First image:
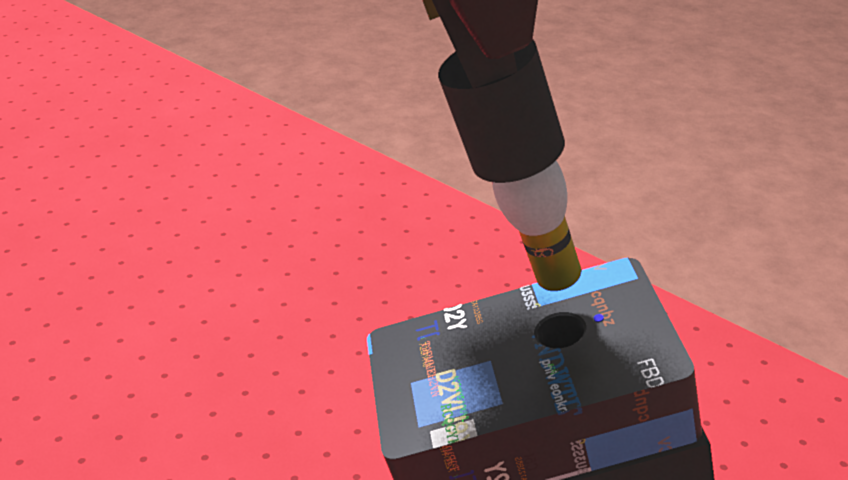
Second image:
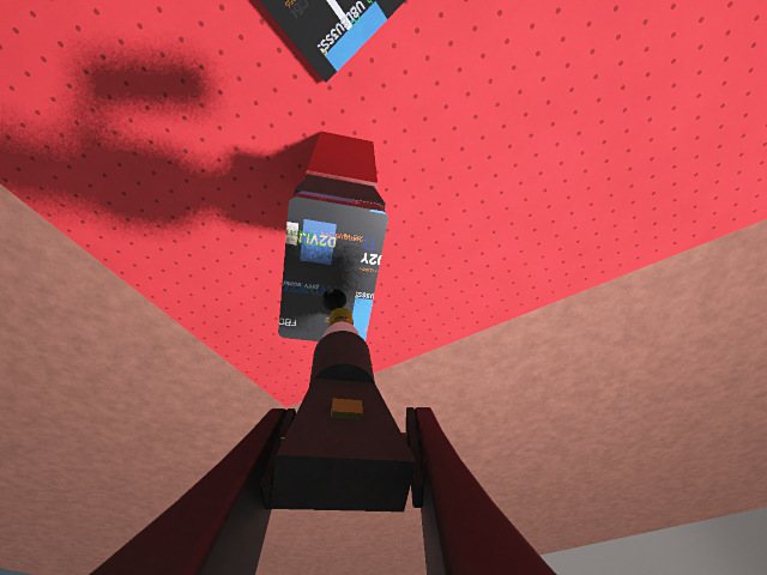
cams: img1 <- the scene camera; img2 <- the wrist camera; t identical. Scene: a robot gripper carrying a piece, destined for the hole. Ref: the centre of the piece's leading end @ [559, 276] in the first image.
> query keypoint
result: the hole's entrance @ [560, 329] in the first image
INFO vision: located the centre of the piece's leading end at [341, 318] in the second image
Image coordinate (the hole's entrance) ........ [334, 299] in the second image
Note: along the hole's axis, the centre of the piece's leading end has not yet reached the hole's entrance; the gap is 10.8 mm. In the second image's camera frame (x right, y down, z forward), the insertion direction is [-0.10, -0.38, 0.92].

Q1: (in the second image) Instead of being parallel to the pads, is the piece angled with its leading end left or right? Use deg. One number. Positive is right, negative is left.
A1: -6.6
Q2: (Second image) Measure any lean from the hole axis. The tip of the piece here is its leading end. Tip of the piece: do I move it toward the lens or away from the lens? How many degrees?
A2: Toward the lens, 4.8°
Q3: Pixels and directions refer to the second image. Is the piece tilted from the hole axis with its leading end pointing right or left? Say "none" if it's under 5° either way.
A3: none
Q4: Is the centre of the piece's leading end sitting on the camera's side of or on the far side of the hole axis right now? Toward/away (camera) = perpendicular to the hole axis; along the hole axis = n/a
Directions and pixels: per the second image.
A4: Far side
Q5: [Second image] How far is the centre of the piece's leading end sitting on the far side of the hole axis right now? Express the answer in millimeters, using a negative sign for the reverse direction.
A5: 3
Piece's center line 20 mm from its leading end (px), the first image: [533, 199]
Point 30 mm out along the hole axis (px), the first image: [533, 213]
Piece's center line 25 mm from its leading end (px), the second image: [341, 347]
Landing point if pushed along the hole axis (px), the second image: [341, 306]
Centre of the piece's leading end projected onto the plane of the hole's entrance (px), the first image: [568, 315]
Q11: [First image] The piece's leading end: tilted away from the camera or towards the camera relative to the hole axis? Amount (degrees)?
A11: 0.3° away
